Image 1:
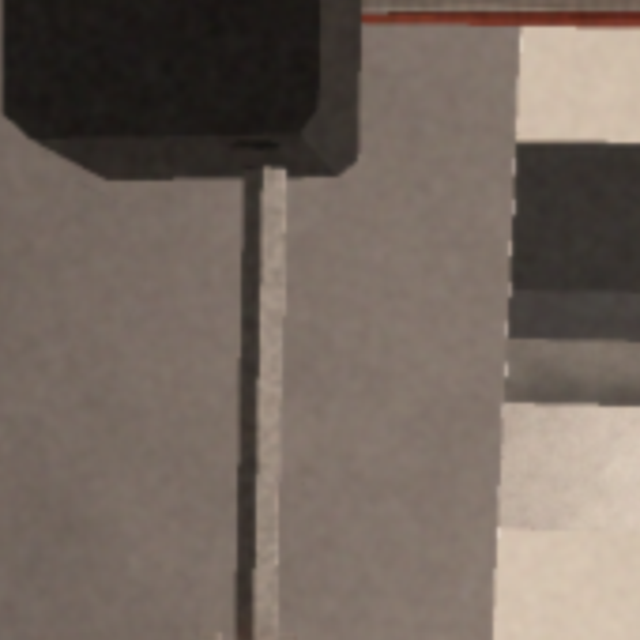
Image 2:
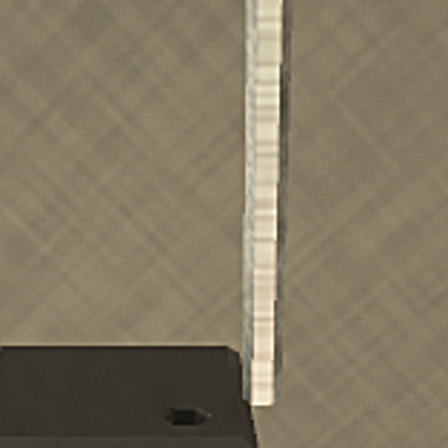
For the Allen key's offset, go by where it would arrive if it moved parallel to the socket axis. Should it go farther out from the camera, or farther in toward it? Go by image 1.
Farther out from the camera, 6.8 mm.
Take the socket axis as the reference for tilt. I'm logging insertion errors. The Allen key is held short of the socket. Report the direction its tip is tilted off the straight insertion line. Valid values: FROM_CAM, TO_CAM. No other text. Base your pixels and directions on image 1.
TO_CAM
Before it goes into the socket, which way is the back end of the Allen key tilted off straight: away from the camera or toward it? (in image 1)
The back end is tilted 2.4° away from the camera.
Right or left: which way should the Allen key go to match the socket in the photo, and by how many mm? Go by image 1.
Left, 0.9 mm
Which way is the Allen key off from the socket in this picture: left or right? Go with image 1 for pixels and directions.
right
